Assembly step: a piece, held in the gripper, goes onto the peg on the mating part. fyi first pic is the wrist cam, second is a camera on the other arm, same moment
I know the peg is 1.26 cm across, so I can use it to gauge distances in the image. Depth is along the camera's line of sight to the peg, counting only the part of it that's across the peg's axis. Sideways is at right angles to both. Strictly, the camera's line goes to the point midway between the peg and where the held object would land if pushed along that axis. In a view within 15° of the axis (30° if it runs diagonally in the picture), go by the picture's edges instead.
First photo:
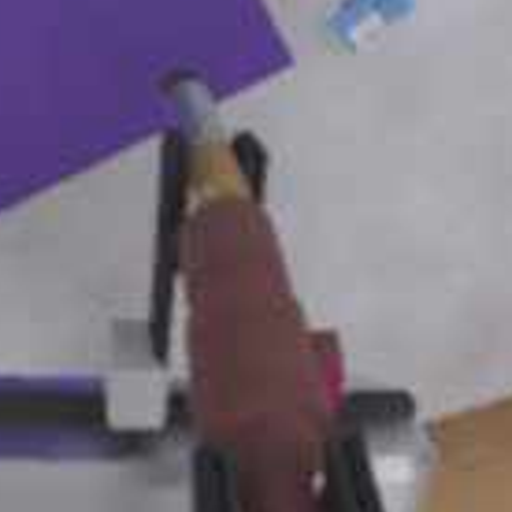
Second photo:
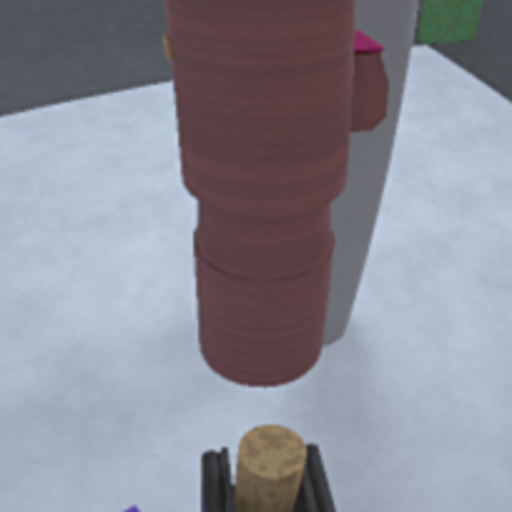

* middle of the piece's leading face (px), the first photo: x=227, y=237
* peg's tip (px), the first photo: x=224, y=203
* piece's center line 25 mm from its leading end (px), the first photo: x=241, y=309
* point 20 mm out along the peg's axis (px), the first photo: x=239, y=246
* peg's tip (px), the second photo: x=272, y=450
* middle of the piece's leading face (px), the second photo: x=260, y=342
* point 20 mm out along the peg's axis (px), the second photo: x=285, y=373
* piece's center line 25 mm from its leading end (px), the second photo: x=264, y=211
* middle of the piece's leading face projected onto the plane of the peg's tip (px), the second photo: x=250, y=434
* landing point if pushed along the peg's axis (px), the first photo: x=210, y=187

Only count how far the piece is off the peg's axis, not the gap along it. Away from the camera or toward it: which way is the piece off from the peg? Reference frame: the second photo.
away

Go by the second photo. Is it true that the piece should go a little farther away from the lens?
No

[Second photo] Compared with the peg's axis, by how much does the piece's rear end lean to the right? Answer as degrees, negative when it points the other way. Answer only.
-2

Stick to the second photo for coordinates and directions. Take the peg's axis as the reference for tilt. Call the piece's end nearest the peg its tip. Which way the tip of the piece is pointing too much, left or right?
It points too much to the right.

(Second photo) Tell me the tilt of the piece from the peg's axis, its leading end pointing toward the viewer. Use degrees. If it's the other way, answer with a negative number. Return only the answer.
-3

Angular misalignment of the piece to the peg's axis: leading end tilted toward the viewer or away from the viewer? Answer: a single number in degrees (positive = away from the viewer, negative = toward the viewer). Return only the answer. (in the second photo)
3

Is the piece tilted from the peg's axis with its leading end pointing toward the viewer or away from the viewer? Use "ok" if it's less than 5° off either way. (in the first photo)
ok

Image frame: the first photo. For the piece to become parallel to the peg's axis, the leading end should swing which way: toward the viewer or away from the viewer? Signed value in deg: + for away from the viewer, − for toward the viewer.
1
